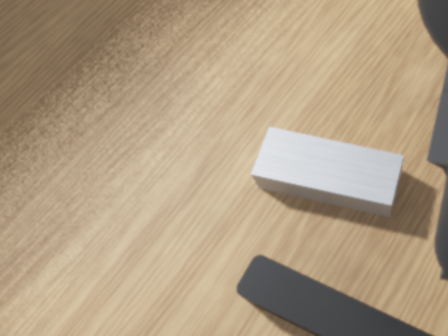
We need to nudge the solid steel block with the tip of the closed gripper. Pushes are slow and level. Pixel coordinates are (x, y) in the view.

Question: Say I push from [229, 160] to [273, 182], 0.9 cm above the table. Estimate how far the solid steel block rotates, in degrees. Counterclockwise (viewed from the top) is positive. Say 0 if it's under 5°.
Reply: 11
